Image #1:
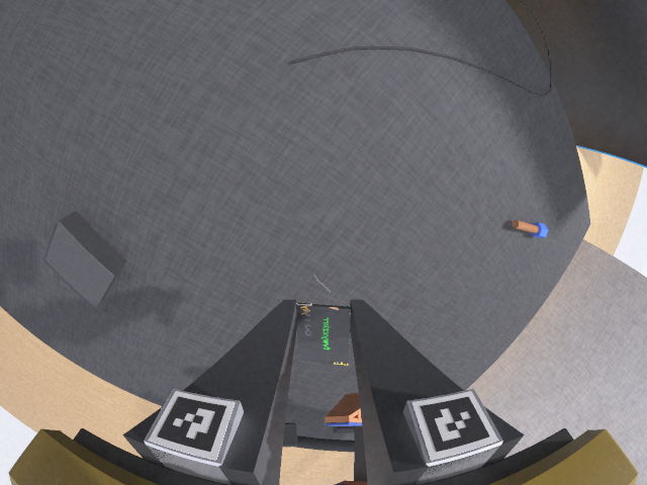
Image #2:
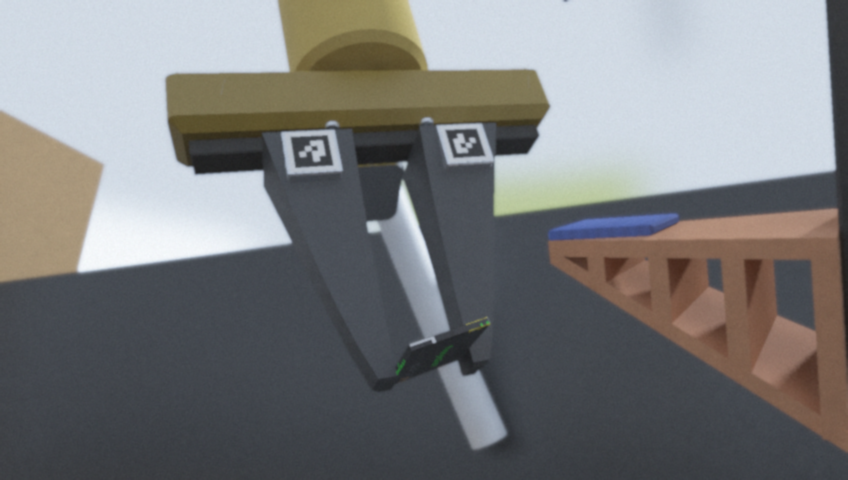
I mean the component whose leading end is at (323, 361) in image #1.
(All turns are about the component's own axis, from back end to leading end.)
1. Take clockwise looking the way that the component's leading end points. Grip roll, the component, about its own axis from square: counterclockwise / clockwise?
Clockwise
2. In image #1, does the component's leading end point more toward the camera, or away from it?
Away
